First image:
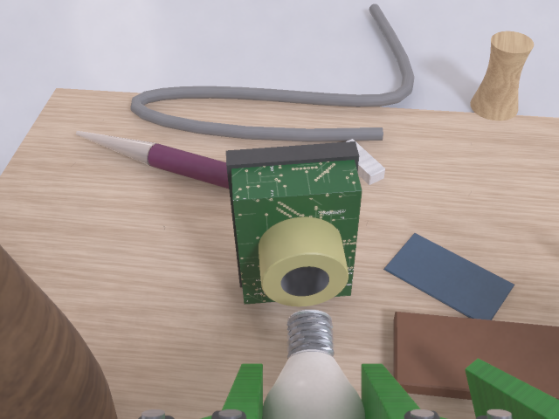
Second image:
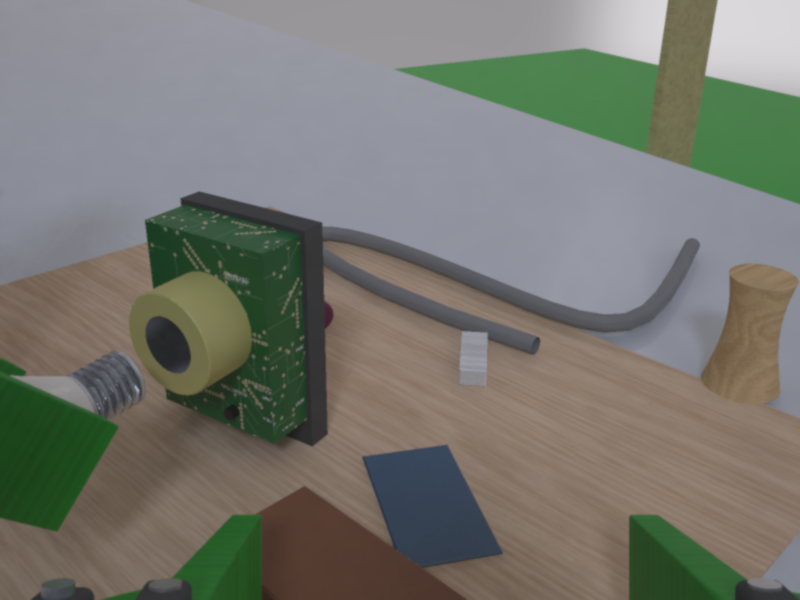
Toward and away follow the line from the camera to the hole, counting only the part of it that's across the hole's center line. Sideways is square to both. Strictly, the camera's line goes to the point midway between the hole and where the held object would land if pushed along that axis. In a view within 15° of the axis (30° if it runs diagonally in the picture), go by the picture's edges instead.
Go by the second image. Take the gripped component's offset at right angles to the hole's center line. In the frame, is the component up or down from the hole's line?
It's down from the line in the frame.
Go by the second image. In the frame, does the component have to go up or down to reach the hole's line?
It has to go up in the frame.
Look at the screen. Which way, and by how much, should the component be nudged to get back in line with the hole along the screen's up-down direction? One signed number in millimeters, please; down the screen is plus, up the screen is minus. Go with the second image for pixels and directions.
-2 mm
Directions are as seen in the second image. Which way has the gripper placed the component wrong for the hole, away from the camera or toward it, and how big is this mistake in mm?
Away from the camera, 1 mm.
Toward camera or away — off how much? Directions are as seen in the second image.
1 mm away from the camera.
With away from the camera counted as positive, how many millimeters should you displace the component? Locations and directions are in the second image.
-1 mm
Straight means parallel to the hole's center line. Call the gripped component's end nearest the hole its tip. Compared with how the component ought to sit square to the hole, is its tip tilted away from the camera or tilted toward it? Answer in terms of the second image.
Toward it
